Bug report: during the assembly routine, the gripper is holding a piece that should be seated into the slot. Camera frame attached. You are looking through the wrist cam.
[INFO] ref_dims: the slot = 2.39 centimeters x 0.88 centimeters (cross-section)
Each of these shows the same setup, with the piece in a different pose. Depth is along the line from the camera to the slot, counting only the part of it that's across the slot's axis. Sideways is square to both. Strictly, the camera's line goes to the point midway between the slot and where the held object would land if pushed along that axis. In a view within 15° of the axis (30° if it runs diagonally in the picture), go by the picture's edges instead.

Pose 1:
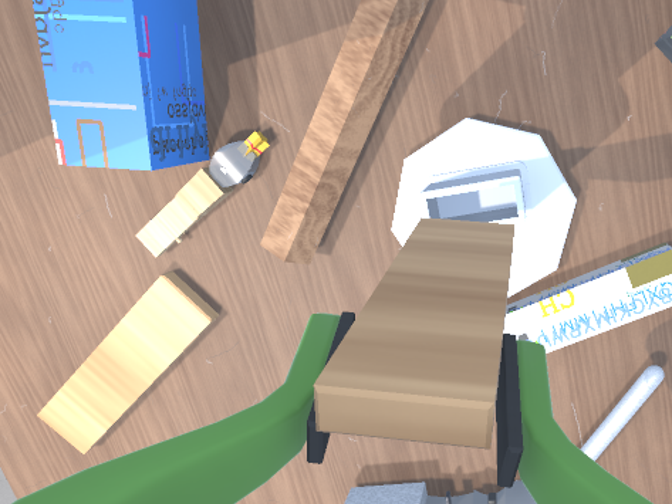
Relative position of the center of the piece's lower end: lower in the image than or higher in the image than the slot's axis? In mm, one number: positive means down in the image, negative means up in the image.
+2.2
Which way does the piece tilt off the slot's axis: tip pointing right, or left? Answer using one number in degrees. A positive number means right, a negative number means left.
+1.2
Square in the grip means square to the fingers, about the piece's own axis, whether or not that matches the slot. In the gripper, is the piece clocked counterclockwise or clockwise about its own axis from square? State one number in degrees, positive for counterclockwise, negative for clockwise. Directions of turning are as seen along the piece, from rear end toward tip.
+5.7
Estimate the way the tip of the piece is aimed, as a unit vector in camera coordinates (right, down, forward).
[0.12, -0.42, 0.90]

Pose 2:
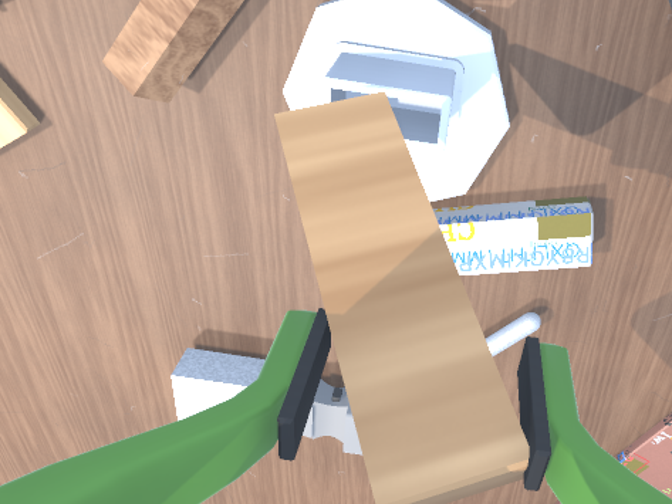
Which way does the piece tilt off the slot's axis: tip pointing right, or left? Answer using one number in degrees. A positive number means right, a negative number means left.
-27.9
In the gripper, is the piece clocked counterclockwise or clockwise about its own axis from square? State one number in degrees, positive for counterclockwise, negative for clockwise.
+6.9
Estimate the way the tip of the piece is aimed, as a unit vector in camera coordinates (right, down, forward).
[-0.31, -0.81, 0.49]

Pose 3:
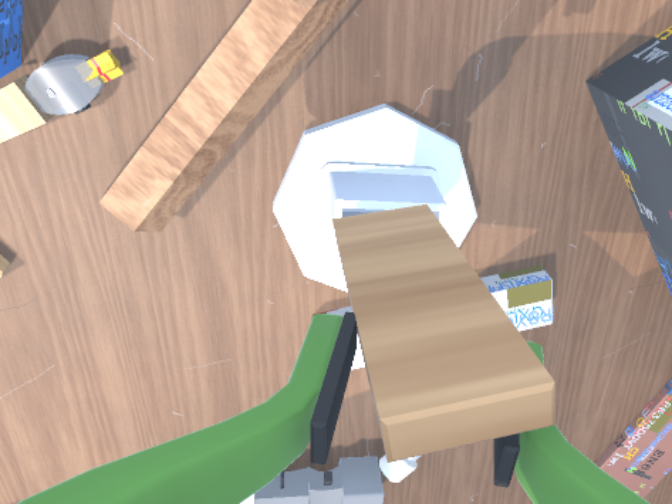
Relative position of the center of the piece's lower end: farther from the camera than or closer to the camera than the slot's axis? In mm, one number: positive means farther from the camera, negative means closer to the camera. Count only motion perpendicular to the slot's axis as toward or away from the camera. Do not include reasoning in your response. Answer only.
-5.1
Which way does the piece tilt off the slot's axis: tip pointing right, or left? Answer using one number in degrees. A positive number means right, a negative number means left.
-2.4
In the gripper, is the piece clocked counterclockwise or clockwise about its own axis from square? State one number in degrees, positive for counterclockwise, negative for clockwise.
+13.6
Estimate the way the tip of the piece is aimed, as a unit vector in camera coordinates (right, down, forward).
[-0.24, -0.45, 0.86]

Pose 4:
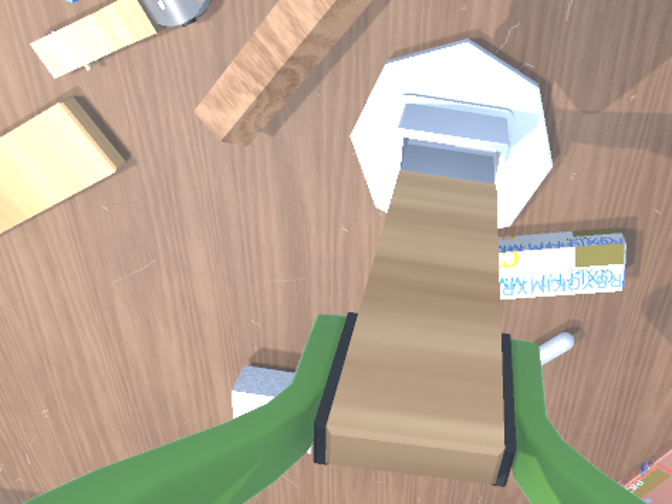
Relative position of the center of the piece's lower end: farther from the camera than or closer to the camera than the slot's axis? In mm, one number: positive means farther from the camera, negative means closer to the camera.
0.0
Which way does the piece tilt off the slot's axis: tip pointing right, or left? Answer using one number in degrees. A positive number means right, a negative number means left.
0.0
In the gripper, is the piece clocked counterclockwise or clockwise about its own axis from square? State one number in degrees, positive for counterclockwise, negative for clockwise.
0.0
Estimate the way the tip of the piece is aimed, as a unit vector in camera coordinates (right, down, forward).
[0.04, -0.60, 0.80]

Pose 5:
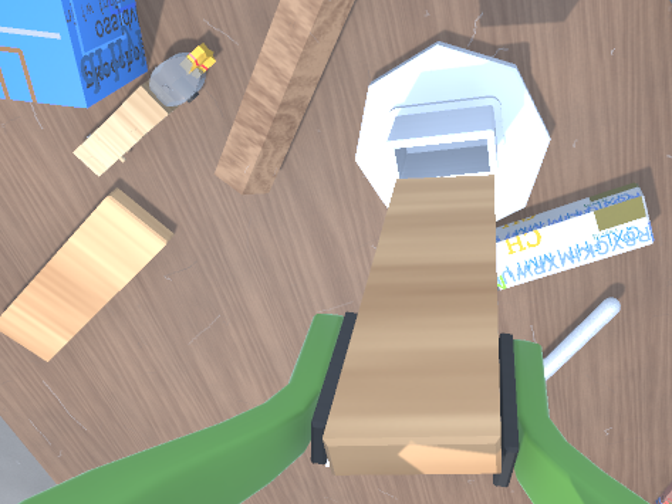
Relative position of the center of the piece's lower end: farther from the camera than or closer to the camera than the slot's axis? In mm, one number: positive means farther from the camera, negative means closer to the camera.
-2.6
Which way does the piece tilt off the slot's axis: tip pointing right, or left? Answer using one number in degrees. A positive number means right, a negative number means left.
0.0
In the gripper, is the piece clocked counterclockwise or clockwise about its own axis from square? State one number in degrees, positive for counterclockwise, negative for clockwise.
+11.6
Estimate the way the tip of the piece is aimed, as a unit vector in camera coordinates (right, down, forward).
[0.04, -0.60, 0.80]

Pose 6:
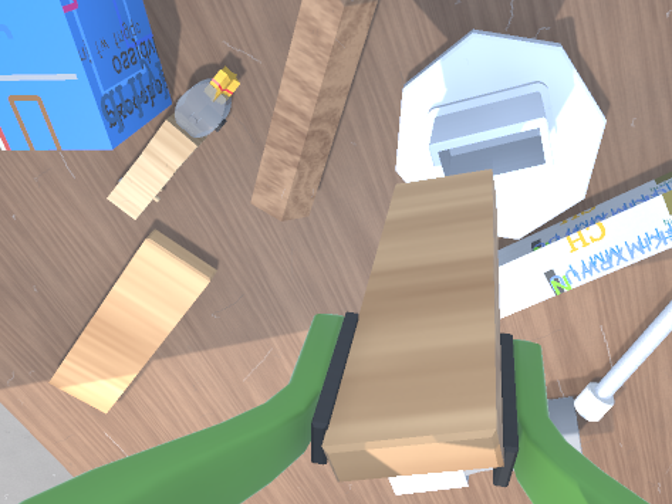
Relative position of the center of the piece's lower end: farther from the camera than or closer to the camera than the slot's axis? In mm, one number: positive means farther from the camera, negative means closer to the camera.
+4.1
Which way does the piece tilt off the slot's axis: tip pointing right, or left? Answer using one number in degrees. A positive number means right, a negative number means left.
0.0
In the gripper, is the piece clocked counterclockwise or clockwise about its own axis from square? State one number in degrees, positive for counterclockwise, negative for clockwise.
+18.5
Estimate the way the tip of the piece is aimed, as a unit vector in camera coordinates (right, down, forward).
[0.04, -0.60, 0.80]

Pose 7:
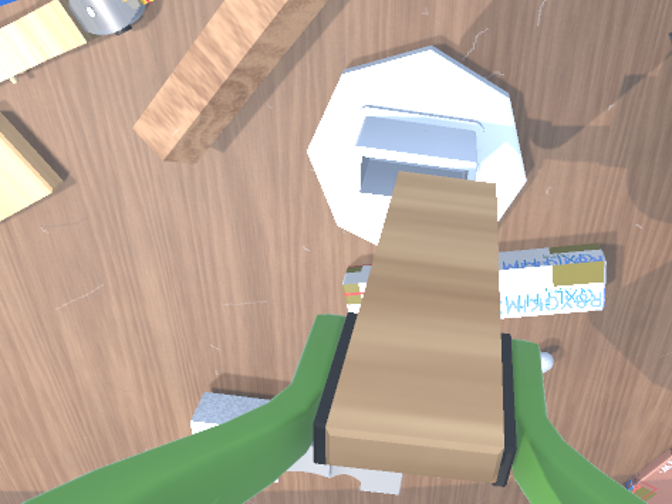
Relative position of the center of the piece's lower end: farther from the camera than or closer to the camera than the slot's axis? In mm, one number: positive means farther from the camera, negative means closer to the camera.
+0.4
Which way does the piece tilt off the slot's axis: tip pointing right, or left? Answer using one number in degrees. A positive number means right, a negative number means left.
+1.9
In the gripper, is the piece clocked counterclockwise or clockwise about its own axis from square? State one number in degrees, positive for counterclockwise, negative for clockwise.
+1.2
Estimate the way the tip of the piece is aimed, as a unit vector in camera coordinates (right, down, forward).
[0.04, -0.60, 0.80]

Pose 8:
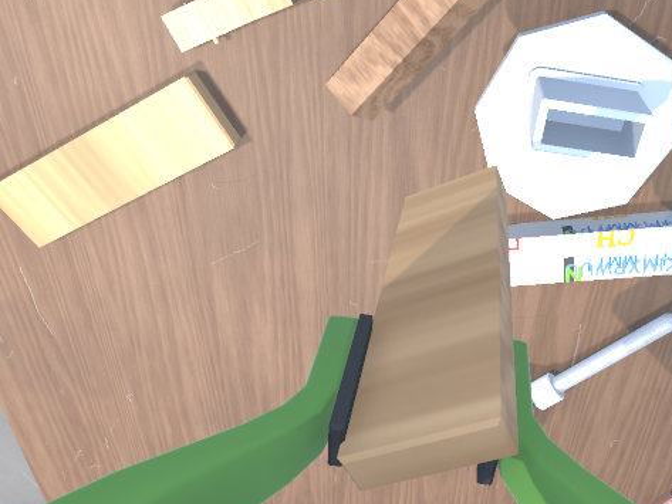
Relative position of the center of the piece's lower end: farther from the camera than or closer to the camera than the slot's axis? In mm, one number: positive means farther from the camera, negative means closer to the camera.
+0.4
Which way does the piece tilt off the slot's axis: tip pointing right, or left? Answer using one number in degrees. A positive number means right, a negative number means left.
+0.2
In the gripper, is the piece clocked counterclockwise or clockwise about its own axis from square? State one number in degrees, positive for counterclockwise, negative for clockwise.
+29.4
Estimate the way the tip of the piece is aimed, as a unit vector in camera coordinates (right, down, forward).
[0.05, -0.59, 0.81]
